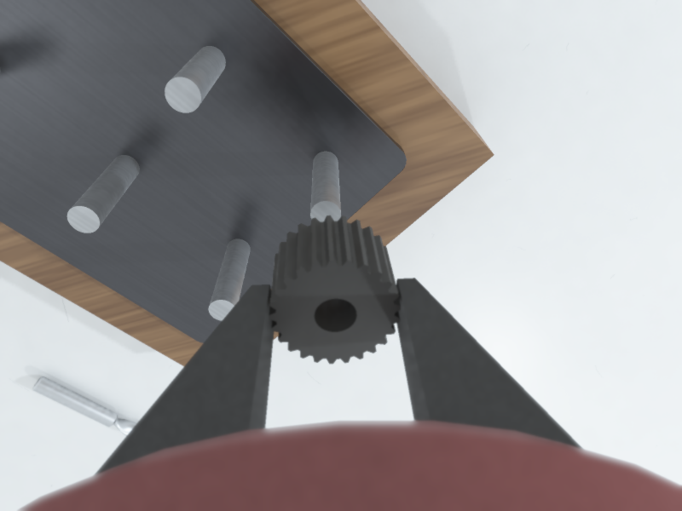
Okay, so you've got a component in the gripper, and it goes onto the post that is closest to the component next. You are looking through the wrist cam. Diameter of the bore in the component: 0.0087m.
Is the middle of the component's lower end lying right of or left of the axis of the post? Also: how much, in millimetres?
right, 1 mm
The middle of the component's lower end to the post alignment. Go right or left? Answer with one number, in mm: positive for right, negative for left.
-1
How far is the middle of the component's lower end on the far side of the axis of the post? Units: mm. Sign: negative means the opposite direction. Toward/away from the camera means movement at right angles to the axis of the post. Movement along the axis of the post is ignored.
2
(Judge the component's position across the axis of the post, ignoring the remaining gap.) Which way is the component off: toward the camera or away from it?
Away from the camera, 2 mm.
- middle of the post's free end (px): [325, 214]
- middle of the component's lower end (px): [332, 266]
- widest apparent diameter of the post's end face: 31 px
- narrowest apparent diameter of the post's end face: 27 px
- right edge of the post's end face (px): [341, 214]
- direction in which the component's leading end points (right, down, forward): [-0.06, -0.54, 0.84]
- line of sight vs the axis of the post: 29°
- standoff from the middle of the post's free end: 22 mm
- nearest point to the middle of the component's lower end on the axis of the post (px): [325, 260]
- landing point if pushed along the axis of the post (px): [331, 220]
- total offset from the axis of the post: 2 mm
